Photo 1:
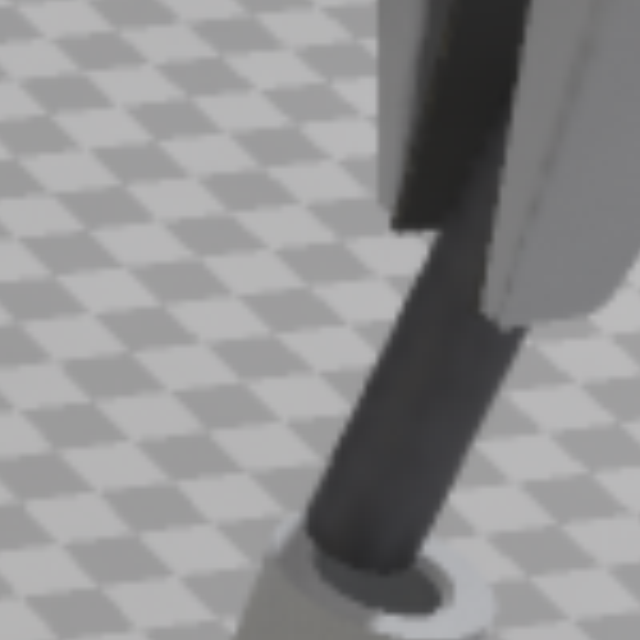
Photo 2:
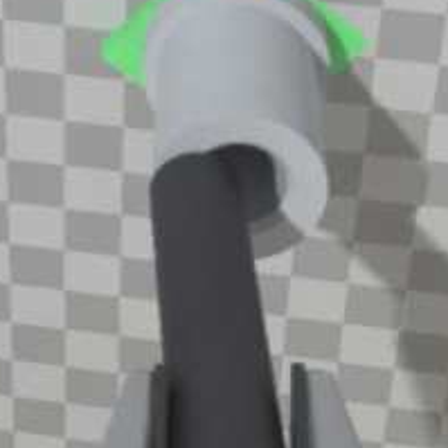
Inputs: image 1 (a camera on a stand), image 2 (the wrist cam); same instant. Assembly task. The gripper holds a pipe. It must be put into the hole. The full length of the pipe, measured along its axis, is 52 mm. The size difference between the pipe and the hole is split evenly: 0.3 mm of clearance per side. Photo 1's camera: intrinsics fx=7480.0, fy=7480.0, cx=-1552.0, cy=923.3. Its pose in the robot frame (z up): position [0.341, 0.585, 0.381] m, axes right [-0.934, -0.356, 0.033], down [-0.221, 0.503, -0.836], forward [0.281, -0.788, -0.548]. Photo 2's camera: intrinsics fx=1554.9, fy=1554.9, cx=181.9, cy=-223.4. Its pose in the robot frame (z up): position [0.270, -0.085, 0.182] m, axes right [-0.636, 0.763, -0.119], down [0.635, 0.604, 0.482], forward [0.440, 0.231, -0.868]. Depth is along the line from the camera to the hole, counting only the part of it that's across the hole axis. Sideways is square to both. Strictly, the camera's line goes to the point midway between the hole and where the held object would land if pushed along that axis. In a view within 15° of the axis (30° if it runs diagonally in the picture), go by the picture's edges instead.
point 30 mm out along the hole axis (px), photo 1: (498, 288)
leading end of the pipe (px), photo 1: (360, 536)
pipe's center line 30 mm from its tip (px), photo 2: (219, 385)
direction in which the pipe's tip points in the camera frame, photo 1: [-0.21, 0.73, 0.65]
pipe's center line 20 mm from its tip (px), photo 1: (445, 359)
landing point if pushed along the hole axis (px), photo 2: (195, 187)

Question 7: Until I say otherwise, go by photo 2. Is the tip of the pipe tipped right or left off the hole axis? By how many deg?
left, 5 degrees

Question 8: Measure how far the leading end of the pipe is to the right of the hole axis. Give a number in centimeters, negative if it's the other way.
-0.50
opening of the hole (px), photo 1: (383, 574)
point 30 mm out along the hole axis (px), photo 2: (243, 384)
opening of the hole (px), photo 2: (239, 189)
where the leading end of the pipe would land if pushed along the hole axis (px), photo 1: (357, 541)
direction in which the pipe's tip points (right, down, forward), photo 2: [-0.07, -0.38, 0.92]
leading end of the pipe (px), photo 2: (195, 190)
